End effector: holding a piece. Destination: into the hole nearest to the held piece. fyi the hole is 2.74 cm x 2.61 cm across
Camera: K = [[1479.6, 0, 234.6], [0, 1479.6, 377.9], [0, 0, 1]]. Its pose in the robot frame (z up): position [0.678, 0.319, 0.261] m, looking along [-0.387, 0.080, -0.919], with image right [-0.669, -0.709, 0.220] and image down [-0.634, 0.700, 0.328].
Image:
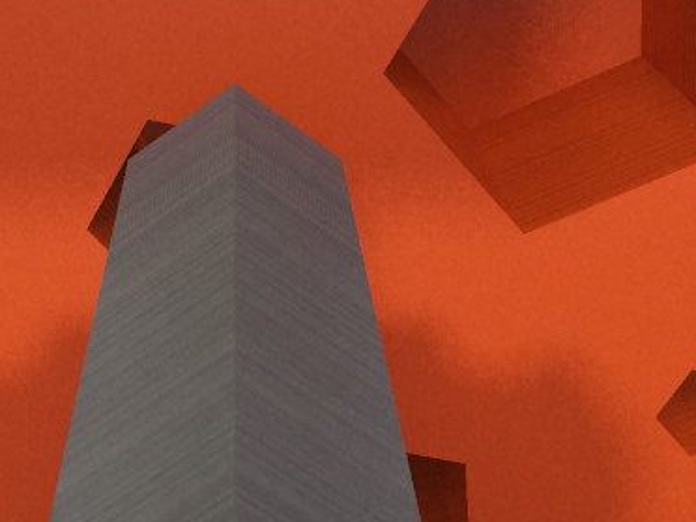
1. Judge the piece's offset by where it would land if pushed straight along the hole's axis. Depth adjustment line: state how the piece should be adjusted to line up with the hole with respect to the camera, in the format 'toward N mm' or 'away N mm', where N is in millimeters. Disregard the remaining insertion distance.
away 4 mm
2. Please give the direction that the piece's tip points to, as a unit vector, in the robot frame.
[-0.08, -0.23, -0.97]
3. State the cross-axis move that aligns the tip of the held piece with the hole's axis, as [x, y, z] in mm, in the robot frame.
[0.3, 6.4, -1.5]
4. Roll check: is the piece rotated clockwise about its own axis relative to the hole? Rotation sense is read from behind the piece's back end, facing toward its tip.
Yes
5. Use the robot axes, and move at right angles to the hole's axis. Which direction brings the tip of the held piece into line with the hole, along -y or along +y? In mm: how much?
6 mm +y
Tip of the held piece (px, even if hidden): [235, 189]
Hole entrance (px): [195, 217]
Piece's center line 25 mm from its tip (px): [235, 259]
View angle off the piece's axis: 18°
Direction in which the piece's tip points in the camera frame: [0.00, -0.43, 0.90]
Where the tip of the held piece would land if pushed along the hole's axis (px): [235, 187]
